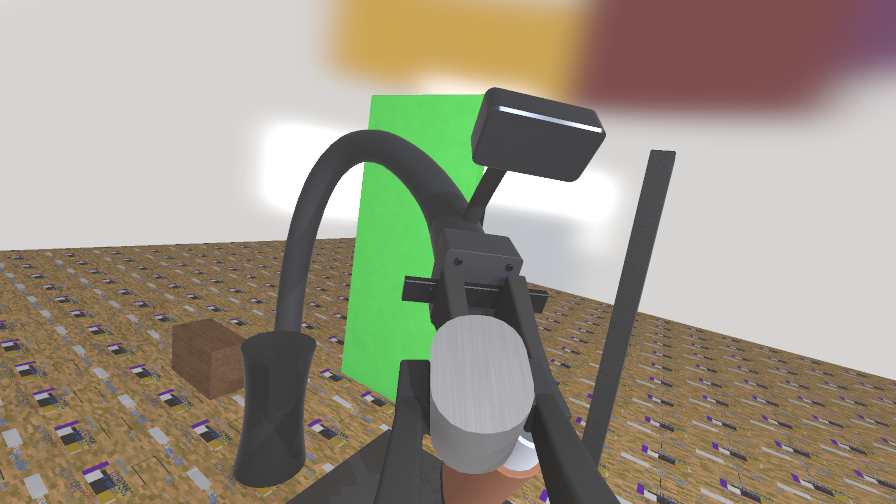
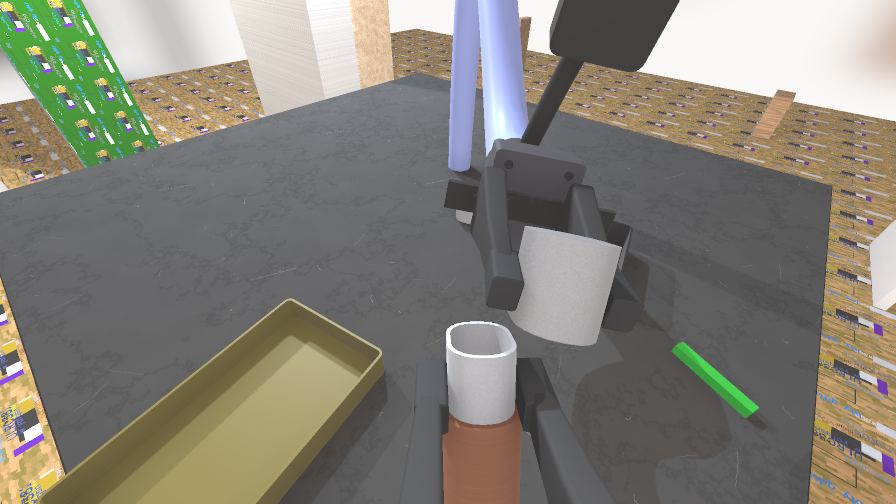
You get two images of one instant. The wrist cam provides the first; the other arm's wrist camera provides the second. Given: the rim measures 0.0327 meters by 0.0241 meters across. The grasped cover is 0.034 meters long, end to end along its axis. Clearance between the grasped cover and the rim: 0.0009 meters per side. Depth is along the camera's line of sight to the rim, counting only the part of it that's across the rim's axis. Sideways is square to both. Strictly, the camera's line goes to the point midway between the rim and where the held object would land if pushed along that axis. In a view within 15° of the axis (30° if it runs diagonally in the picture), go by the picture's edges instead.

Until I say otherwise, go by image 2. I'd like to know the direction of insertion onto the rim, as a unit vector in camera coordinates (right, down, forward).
[0.00, 0.99, 0.16]
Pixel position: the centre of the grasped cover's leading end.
[548, 322]
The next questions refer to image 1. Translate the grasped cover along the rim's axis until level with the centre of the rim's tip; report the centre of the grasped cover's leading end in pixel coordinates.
[469, 417]
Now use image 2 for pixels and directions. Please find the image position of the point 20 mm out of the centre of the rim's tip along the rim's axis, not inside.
[480, 284]
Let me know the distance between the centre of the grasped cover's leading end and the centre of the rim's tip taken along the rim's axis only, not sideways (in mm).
3.1 mm
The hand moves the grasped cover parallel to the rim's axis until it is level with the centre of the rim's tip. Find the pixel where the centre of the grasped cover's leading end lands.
[548, 330]
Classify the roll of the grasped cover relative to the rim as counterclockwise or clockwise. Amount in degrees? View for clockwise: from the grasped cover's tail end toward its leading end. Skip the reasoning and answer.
clockwise, 2°
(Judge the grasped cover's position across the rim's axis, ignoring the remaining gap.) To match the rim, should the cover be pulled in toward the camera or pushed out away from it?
Pulled in
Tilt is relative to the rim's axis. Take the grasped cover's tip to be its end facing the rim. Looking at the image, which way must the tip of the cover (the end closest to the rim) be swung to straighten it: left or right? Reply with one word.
right
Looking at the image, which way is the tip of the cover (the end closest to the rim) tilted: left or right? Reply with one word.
left
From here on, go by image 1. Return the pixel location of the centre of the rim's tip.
[531, 405]
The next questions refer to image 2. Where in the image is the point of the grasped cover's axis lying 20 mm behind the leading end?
[561, 272]
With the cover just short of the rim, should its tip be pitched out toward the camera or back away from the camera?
Back away from the camera
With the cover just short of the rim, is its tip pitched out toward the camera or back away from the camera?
Out toward the camera
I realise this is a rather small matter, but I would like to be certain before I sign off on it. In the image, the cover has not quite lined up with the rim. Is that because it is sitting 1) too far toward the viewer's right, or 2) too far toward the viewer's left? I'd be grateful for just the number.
1
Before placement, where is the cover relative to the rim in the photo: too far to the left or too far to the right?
It's too far to the right.
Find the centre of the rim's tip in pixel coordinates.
[479, 337]
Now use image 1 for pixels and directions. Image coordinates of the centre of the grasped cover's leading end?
[471, 414]
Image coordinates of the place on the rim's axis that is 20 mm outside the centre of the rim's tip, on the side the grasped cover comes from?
[552, 381]
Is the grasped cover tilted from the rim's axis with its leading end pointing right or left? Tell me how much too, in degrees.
right, 8°
